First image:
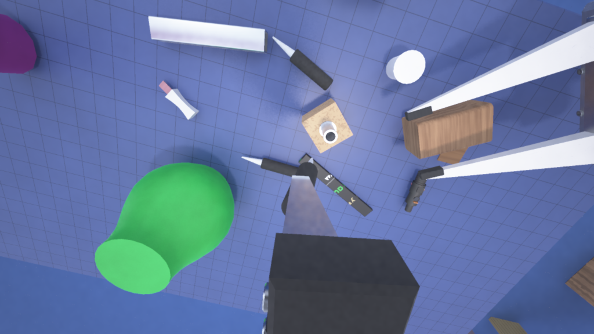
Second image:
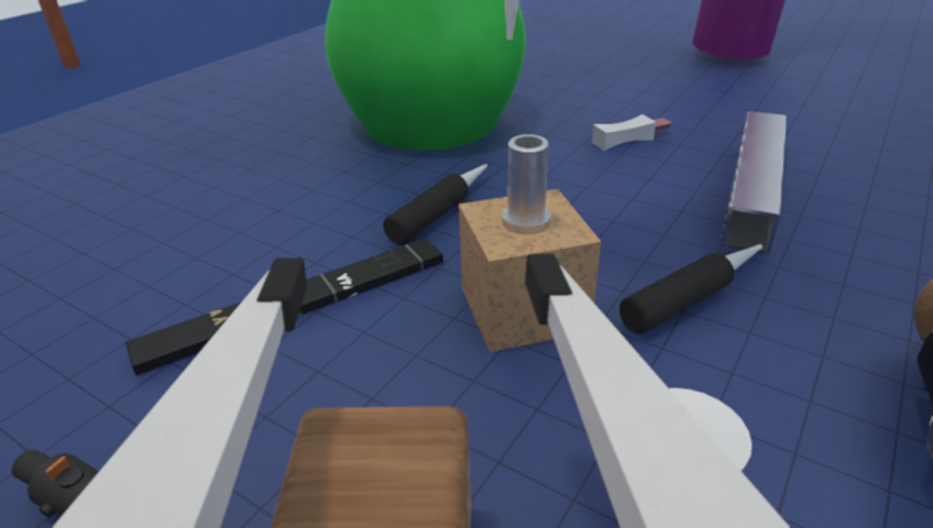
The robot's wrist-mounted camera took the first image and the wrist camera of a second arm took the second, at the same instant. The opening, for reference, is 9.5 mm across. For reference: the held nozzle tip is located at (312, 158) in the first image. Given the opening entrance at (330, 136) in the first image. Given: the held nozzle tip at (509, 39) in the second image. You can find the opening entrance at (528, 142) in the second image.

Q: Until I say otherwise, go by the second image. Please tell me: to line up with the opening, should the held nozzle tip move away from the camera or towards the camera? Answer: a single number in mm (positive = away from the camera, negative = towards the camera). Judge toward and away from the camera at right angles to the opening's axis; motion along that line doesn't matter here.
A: -19.1

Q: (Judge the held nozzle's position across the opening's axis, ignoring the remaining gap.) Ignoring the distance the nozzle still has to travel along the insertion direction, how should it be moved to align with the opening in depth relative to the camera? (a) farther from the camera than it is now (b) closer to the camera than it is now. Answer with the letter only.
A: b

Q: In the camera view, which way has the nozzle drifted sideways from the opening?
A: To the left

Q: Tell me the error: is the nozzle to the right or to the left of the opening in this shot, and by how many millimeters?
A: To the left, 6.8 millimeters

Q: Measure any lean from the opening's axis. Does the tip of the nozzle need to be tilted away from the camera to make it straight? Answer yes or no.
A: yes

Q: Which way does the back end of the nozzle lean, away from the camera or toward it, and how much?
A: Away from the camera, 7 degrees.
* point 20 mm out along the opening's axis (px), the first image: (333, 143)
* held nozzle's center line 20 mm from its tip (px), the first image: (308, 167)
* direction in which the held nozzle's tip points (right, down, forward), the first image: [0.18, -0.37, 0.91]
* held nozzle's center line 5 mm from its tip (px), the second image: (510, 23)
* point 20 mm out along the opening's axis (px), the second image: (530, 81)
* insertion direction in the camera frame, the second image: [0.03, 0.82, 0.57]
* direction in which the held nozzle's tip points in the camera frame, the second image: [-0.03, 0.89, 0.46]
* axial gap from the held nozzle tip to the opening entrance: 27.4 mm
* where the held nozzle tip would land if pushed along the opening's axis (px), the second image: (508, 119)
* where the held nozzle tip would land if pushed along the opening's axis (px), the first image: (311, 148)

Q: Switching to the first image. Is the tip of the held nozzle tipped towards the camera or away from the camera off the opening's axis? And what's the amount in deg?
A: 3 deg away

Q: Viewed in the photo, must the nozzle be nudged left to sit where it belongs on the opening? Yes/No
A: No

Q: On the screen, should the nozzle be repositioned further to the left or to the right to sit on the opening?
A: It should be repositioned further to the right.
